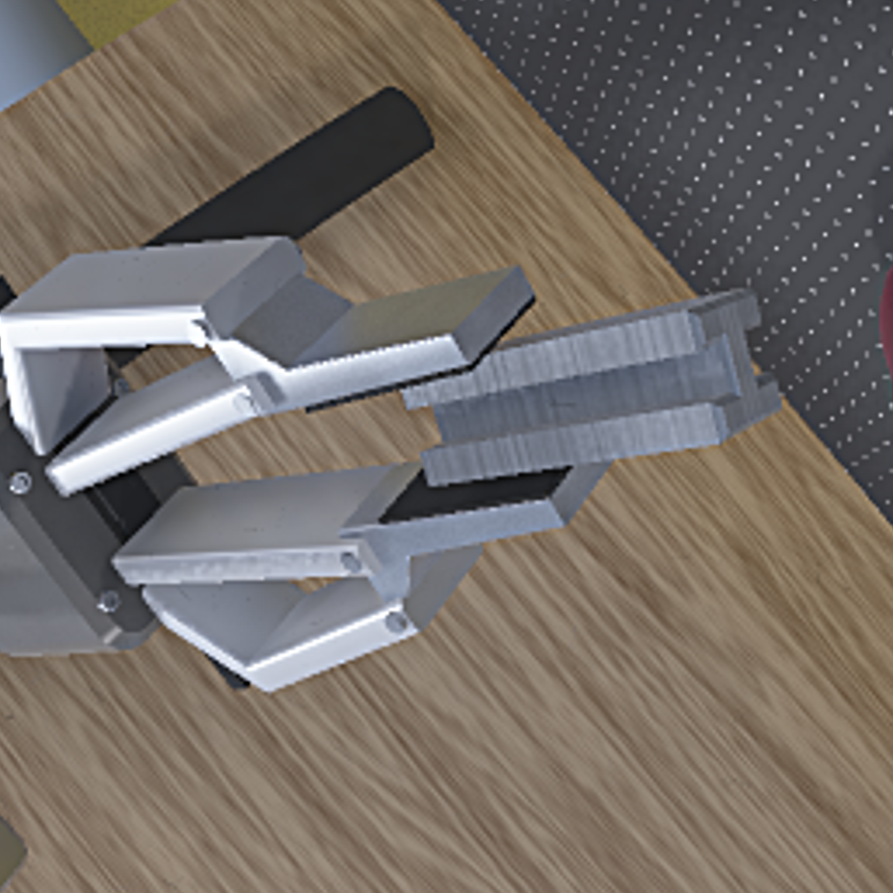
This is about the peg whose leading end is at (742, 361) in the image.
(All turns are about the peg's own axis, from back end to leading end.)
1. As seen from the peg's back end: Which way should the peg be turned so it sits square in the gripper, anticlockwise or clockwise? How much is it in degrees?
Clockwise, 20°
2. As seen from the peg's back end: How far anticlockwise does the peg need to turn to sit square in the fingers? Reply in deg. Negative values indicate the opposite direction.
-20
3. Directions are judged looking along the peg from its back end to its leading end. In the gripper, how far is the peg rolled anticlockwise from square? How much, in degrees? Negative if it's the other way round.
+20
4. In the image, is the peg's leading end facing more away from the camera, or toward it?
Toward
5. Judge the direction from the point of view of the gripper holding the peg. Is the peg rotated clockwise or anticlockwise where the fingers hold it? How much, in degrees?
Anticlockwise, 20°
